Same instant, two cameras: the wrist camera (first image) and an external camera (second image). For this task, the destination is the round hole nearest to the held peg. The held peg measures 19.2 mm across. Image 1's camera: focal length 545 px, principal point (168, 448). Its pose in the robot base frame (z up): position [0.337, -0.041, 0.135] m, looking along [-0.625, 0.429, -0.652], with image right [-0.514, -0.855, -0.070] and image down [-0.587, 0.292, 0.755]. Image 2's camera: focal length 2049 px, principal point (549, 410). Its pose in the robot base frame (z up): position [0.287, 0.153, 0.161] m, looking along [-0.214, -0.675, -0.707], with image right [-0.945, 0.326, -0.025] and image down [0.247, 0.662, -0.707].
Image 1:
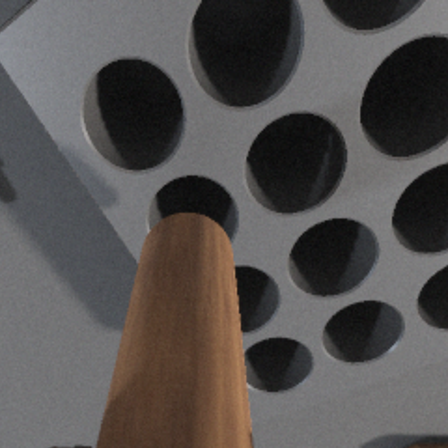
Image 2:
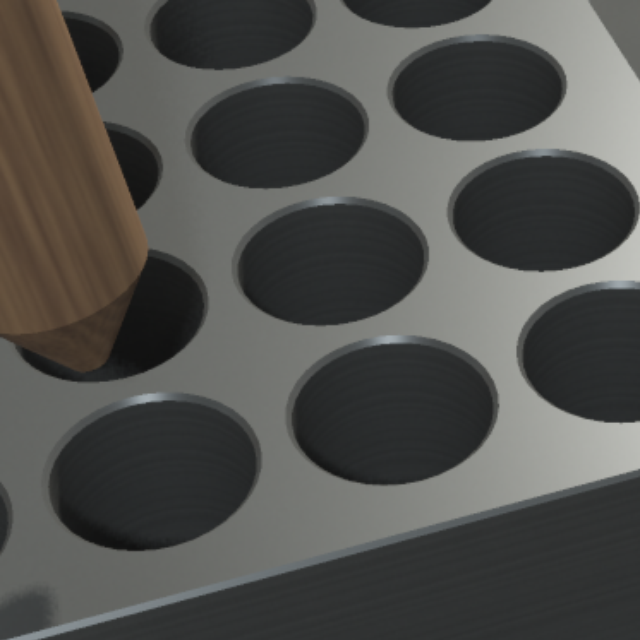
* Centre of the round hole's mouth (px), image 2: (152, 469)
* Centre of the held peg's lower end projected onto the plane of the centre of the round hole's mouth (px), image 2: (117, 466)
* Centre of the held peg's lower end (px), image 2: (89, 358)
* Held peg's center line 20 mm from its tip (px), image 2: (22, 200)
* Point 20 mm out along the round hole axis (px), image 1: (188, 265)
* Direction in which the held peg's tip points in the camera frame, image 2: [0.17, 0.73, 0.66]
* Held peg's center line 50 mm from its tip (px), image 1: (180, 356)
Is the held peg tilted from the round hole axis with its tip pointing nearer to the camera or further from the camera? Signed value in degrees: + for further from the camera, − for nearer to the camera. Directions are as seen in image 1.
9
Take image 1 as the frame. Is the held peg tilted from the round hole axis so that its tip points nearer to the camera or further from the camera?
Further
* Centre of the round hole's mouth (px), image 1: (192, 222)
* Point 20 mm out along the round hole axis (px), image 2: (119, 331)
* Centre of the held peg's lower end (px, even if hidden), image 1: (188, 240)
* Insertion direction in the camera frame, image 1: [0.07, -0.76, 0.65]
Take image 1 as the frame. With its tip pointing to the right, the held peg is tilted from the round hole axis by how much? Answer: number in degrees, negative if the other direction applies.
-1
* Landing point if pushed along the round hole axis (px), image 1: (191, 207)
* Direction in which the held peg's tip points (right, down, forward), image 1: [0.05, -0.65, 0.76]
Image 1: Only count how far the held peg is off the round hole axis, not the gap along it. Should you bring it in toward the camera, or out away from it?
Out away from it
